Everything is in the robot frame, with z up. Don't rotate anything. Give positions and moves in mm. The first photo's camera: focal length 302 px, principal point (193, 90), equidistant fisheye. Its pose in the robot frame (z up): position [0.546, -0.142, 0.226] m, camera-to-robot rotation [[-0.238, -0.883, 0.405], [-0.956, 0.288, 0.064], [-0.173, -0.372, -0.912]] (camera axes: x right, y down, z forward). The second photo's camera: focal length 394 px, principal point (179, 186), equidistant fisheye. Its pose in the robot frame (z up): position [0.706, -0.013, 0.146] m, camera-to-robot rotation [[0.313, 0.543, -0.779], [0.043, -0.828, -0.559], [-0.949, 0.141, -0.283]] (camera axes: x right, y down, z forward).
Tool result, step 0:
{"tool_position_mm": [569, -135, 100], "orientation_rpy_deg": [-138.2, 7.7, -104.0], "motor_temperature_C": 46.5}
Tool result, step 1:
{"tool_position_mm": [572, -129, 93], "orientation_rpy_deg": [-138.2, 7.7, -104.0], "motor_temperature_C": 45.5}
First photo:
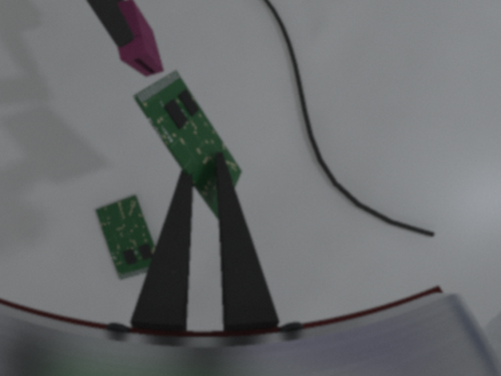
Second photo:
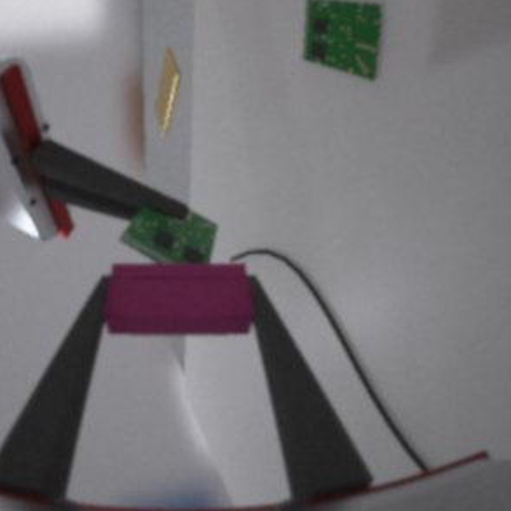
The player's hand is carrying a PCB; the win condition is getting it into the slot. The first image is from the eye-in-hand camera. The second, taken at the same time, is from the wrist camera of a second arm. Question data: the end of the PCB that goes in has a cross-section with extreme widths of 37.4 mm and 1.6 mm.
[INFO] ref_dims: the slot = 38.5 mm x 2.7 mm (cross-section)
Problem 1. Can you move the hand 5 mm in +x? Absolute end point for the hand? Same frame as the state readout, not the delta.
[577, -129, 93]

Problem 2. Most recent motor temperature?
45.5 C
